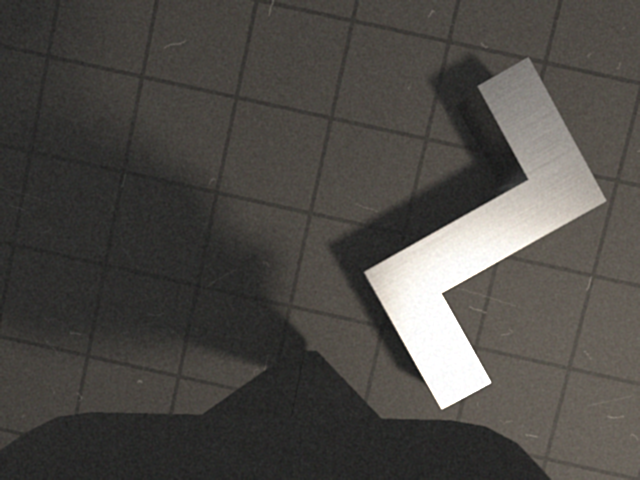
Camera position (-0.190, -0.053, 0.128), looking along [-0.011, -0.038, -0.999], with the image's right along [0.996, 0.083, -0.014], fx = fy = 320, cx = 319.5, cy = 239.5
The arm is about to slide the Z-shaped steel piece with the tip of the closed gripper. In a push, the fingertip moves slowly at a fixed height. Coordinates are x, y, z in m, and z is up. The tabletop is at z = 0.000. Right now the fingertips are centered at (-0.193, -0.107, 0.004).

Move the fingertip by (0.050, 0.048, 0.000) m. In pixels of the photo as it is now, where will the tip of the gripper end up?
(445, 255)

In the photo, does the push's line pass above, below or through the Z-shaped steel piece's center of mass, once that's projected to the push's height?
Through it

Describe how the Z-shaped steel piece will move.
It slides along with almost no turn.
